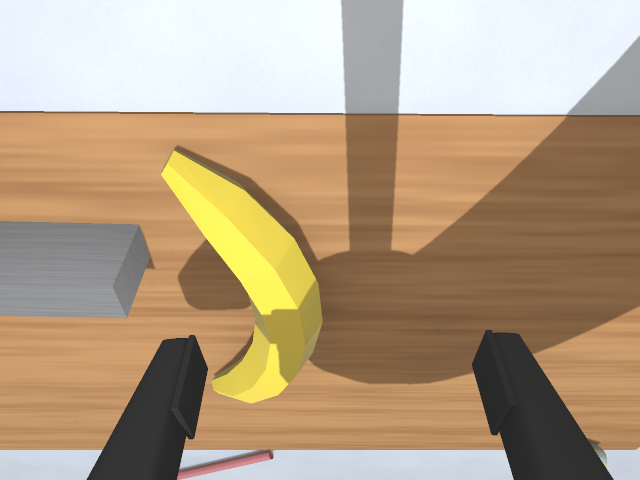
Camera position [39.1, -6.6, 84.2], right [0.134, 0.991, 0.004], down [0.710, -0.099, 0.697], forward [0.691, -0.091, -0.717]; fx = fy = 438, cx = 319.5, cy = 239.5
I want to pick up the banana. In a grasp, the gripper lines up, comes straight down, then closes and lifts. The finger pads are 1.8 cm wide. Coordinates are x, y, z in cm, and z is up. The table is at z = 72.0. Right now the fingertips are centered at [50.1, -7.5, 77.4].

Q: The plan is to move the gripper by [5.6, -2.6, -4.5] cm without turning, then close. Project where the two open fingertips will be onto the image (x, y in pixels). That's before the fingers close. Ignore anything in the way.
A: [204, 335] and [378, 332]

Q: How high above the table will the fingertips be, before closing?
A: 0.9 cm

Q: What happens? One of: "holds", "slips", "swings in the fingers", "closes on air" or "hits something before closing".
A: holds

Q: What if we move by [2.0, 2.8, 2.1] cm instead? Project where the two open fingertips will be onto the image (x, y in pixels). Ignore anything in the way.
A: [309, 449] and [594, 445]
